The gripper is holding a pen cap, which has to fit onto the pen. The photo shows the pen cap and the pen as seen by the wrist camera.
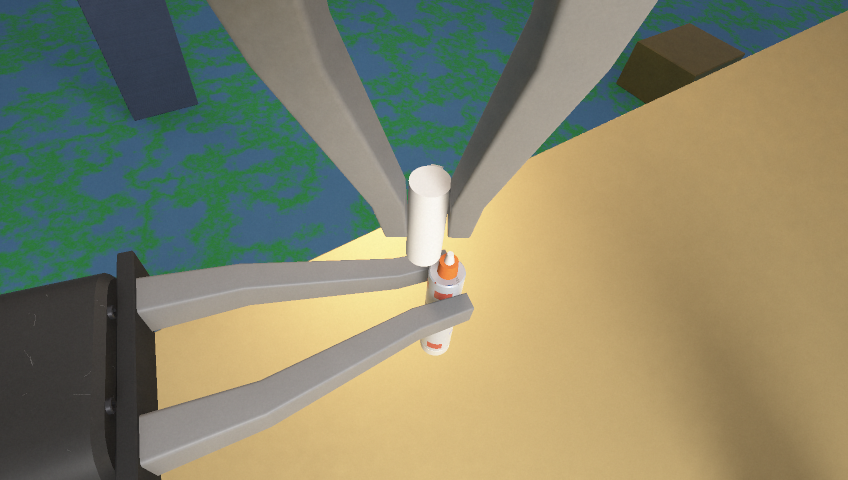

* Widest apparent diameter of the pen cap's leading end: 35 px
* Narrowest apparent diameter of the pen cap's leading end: 29 px
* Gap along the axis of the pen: 0.0 cm
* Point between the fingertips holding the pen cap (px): [427, 222]
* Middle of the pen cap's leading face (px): [423, 252]
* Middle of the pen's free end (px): [450, 253]
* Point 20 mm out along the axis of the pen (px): [456, 222]
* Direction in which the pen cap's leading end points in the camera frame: [-0.06, 0.58, 0.81]
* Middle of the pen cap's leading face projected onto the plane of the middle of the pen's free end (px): [423, 252]
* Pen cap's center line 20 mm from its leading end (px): [426, 220]
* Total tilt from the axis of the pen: 1°
